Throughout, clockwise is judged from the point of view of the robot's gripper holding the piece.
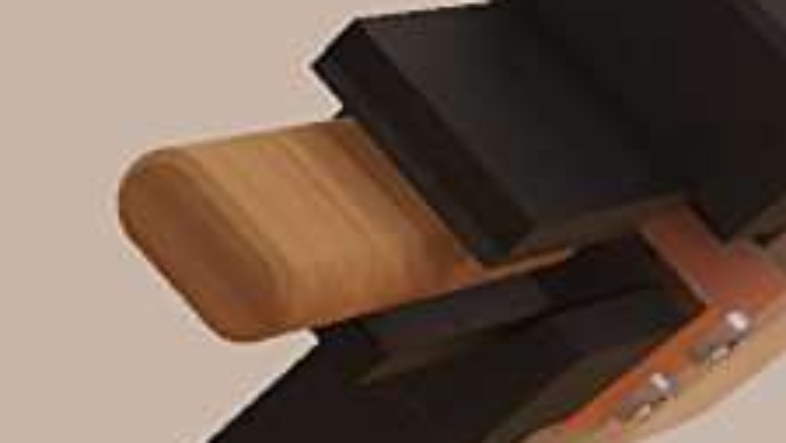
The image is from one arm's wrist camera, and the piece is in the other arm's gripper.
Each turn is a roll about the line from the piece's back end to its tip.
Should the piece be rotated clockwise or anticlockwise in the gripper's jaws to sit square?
anticlockwise
